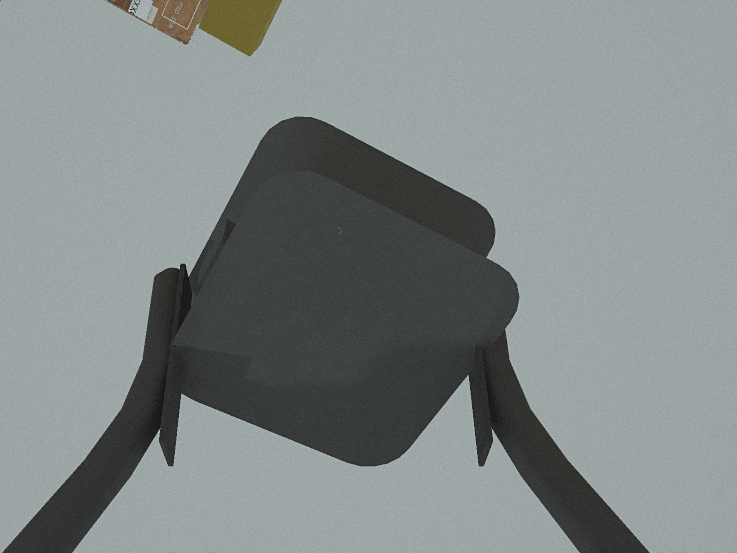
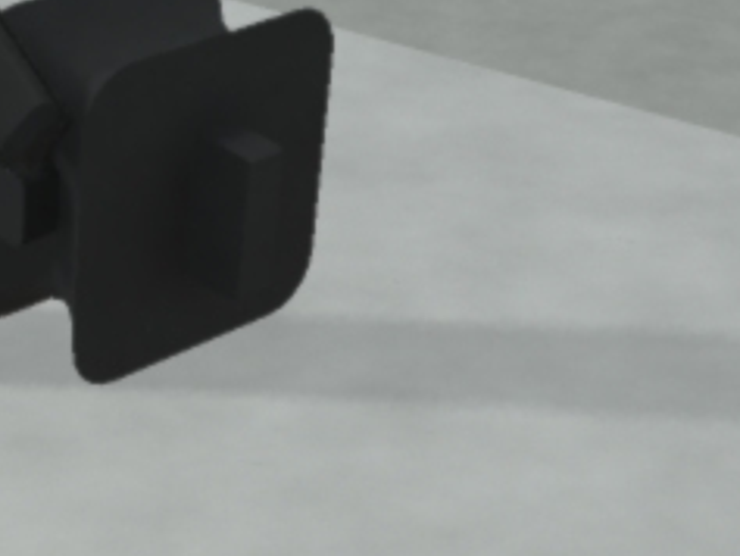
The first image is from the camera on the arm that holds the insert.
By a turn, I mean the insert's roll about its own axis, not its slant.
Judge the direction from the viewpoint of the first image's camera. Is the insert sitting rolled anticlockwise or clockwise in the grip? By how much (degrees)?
clockwise, 29 degrees

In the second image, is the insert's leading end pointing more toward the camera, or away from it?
toward

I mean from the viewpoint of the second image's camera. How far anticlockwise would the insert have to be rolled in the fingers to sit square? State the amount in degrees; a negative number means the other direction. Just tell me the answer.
-29
